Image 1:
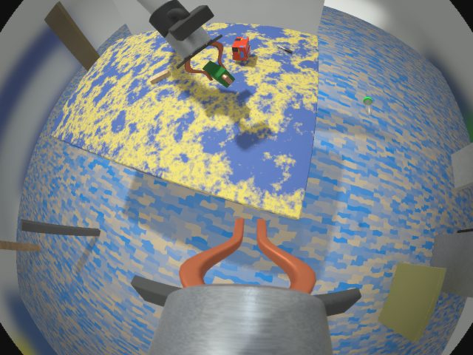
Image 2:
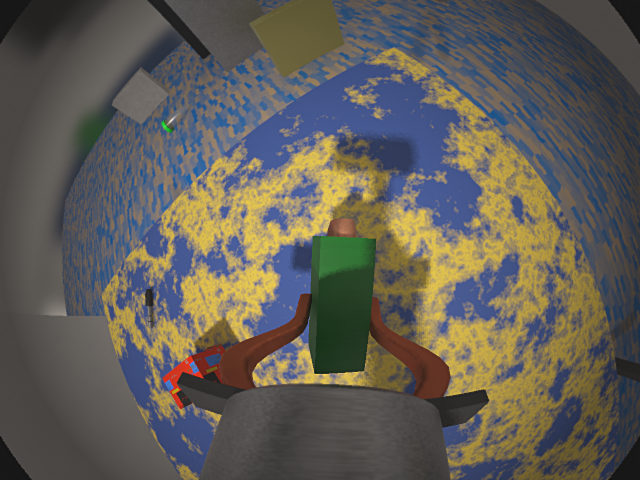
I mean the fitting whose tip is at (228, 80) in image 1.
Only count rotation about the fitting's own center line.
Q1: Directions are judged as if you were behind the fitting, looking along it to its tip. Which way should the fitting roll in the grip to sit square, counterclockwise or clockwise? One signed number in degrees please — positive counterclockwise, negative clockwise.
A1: 12
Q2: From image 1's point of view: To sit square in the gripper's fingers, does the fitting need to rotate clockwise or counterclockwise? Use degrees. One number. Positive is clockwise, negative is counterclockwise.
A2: 12
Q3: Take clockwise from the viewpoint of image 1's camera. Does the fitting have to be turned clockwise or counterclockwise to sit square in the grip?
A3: Clockwise
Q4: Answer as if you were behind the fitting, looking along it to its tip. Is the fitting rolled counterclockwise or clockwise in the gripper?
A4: Clockwise
